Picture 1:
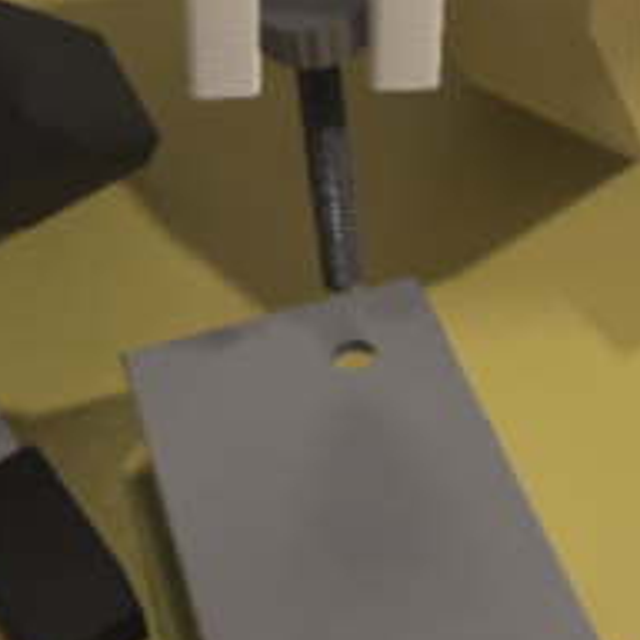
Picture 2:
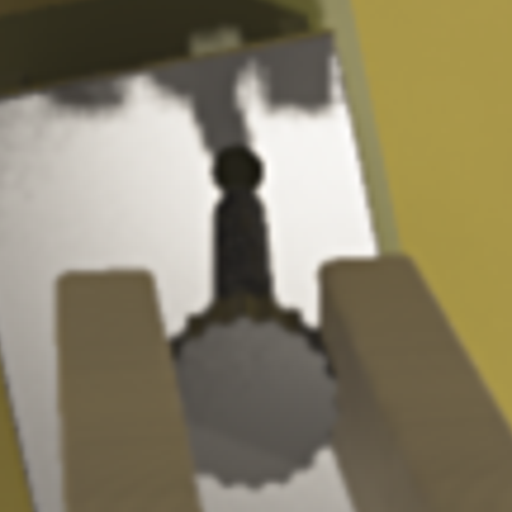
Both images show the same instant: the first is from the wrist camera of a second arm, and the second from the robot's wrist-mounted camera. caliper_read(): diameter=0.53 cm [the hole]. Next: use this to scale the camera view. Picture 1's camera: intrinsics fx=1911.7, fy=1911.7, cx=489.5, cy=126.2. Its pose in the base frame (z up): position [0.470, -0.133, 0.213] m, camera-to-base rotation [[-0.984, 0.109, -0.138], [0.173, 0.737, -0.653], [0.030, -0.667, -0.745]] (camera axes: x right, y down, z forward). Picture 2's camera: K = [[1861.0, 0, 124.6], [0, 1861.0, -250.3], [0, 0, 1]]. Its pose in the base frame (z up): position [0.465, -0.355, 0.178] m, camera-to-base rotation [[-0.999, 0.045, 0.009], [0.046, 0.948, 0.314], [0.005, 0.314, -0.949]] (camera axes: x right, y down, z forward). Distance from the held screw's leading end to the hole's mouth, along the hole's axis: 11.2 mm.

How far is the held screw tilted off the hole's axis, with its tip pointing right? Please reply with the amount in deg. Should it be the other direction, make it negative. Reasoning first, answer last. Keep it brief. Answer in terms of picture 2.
Tip at (239, 213)
30 mm back along its center line: (246, 356)
If it were straight, that would be at (247, 356)
The difference has a component of 0.4 px left
At about 14.1 px/mm, that's 0.4 / 14.1 = 0.0 mm
Its tail end leans asin(0.0 / 30) = 0° that way
Answer: 0

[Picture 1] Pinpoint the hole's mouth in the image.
(352, 354)

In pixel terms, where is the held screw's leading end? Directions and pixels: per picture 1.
(343, 281)

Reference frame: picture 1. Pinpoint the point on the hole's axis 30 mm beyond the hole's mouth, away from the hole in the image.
(327, 149)

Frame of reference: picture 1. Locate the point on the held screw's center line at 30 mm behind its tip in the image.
(317, 64)

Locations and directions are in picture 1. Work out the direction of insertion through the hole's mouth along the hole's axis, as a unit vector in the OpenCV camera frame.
[0.05, 0.81, 0.58]

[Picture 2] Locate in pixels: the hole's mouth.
(237, 172)

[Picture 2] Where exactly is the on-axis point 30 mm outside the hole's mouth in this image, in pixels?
(244, 295)

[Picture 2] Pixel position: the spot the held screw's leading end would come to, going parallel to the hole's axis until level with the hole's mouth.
(237, 172)

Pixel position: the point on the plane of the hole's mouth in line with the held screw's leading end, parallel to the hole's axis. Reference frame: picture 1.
(352, 354)
